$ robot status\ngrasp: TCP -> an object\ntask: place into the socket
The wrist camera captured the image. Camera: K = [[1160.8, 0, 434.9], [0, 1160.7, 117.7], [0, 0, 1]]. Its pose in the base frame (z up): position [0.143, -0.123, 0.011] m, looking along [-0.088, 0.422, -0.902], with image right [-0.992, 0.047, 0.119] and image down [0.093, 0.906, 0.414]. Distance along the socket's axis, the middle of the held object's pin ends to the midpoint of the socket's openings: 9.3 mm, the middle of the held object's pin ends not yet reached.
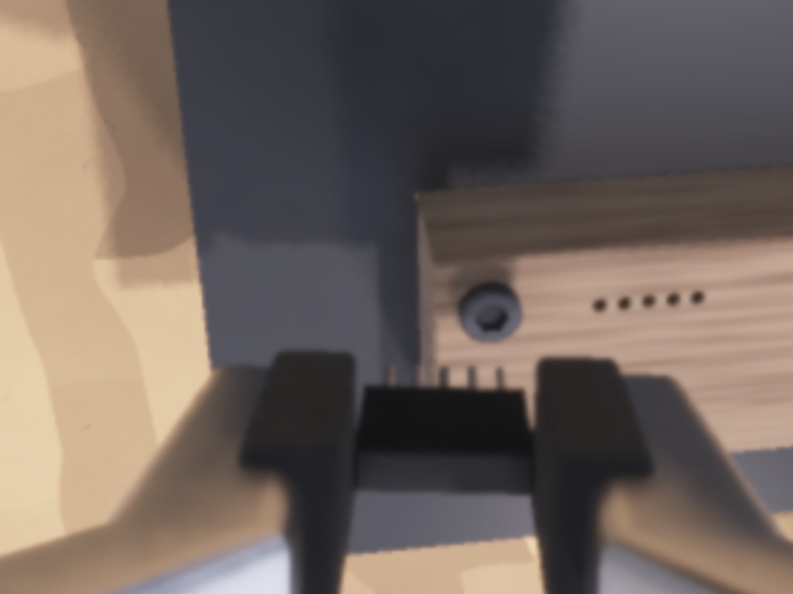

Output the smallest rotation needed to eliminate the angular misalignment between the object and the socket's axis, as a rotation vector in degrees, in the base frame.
[-14, -7, 0]

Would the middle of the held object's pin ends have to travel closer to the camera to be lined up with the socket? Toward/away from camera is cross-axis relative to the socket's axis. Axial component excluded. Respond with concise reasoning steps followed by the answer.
Leading end at [444, 370], socket at [649, 301]
Gap along the axis ≈ 9.3 mm
Pushed straight in, it lands at [432, 313]
Its miss has a component of 61.5 px closer to the camera
Scale that way ≈ 8.24 px/mm
Offset = 61.5 / 8.24 = 7.5 mm
So: No

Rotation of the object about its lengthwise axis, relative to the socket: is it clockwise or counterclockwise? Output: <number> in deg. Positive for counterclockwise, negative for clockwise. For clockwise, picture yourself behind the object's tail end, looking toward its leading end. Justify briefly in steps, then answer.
Across its leading end, its midline runs from [383, 369] to [505, 371]
Matched to the socket, that would run from [383, 371] to [505, 369]
So it's rolled about 3° clockwise
So: -3

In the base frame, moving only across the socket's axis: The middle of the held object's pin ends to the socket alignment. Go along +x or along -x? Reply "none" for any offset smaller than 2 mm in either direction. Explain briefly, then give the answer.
Move right ≈ 20.7 mm, along [-0.96, -0.28, 0.00]
Move farther from the camera ≈ 7.5 mm, along [-0.28, 0.96, 0.00]
x: 20.7 × -0.96 + 7.5 × -0.28 = -22.0 mm
So: -x

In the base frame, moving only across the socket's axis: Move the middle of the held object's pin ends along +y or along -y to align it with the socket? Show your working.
Move right ≈ 20.7 mm, along [-0.96, -0.28, 0.00]
Move farther from the camera ≈ 7.5 mm, along [-0.28, 0.96, 0.00]
y: 20.7 × -0.28 + 7.5 × 0.96 = 1.4 mm
So: +y

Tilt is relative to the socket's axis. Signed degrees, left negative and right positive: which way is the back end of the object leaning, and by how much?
-3°

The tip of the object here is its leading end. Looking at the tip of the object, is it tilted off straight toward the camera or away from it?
Away

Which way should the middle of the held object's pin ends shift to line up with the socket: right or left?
Right

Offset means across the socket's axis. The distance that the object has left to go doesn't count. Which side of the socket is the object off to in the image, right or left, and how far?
Left, 20.7 mm
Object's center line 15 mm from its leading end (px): [444, 447]
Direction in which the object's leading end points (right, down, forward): [0.01, -0.19, 0.98]
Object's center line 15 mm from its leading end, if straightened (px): [468, 485]
